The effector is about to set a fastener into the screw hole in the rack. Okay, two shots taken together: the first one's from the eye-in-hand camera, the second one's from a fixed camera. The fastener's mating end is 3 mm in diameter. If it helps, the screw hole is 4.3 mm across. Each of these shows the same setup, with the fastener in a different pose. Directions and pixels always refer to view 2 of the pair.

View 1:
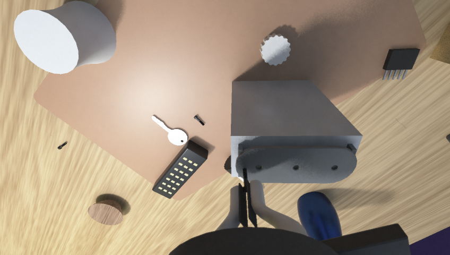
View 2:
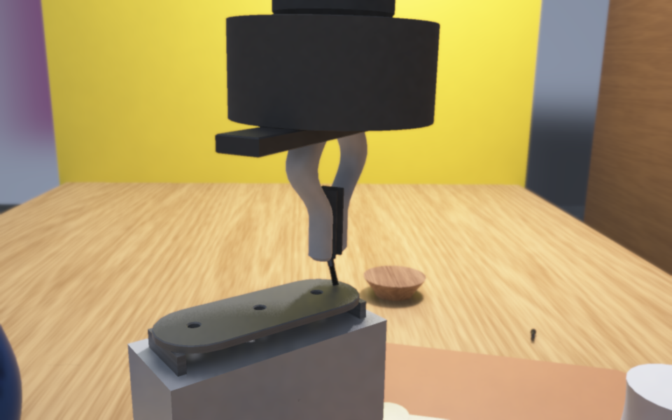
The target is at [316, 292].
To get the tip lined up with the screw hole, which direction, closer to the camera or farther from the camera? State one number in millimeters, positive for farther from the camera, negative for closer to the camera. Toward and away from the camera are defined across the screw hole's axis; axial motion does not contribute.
-6.3
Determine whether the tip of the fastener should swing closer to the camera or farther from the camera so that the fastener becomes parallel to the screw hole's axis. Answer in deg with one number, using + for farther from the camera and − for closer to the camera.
14
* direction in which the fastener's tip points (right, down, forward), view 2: [0.22, 0.98, 0.01]

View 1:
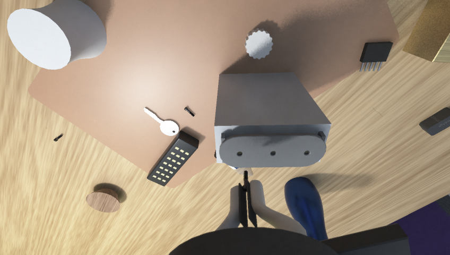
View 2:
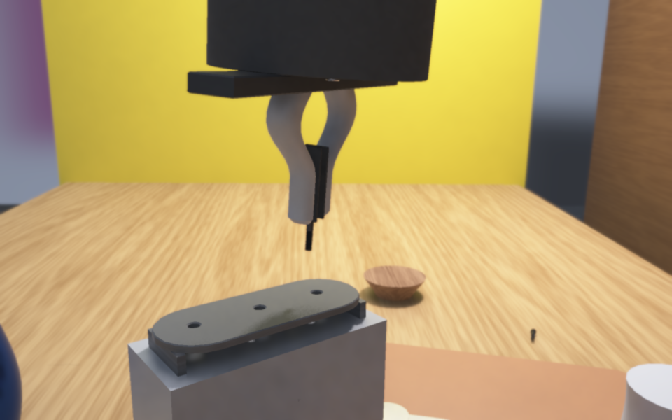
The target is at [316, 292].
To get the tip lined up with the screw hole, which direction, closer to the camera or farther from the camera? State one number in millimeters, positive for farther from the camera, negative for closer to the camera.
1.0
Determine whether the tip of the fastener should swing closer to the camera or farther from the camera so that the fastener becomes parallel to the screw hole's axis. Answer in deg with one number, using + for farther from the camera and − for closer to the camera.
1
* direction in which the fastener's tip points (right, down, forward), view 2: [-0.08, 0.97, 0.22]

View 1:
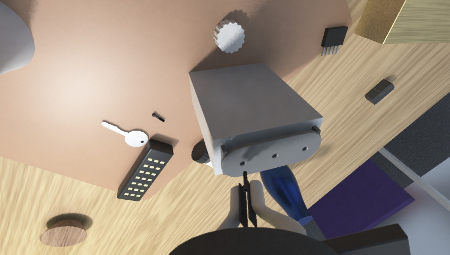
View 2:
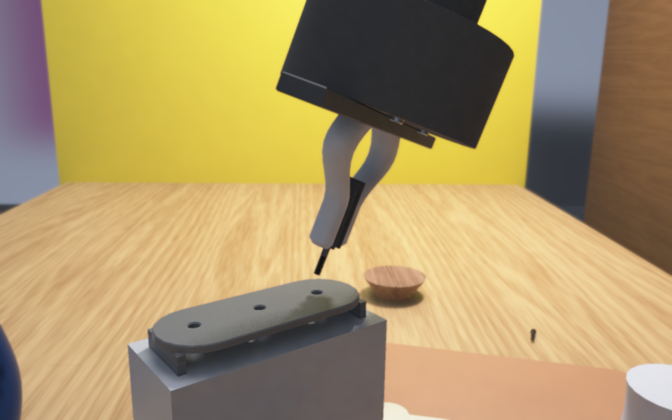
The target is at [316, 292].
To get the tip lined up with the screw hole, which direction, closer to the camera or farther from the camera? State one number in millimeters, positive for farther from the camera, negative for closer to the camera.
-1.6
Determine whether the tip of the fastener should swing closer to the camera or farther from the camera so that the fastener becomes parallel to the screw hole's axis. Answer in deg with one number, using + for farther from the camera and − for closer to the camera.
4
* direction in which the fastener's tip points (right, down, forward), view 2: [-0.35, 0.92, 0.15]

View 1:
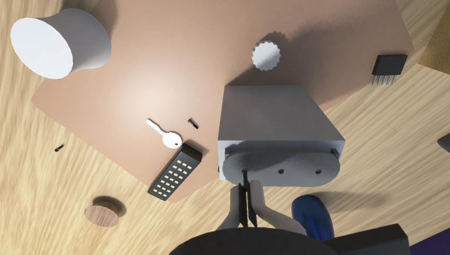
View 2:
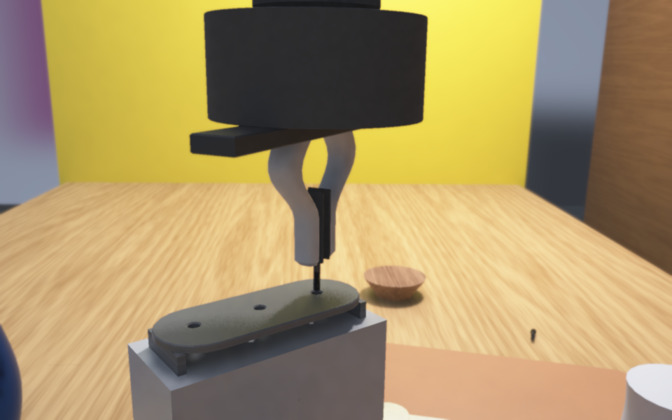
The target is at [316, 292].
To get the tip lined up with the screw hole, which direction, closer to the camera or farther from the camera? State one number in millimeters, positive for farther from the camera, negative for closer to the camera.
0.0
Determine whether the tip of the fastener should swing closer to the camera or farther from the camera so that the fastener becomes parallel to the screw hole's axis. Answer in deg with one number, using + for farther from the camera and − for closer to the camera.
0
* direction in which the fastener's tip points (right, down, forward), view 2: [-0.01, 0.97, 0.24]
